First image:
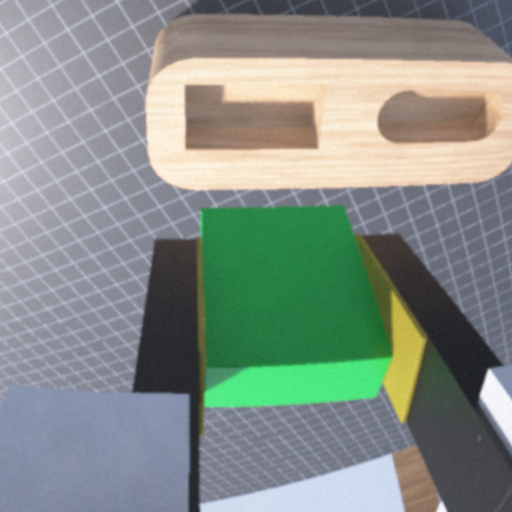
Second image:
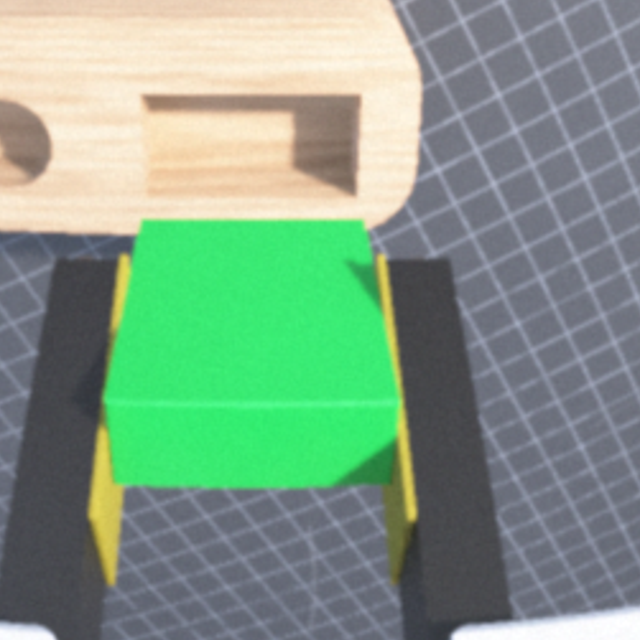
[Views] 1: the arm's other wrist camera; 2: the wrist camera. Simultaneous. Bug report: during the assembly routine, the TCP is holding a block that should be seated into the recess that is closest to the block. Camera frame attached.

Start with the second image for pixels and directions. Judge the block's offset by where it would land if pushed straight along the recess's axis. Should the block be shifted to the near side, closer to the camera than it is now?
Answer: No
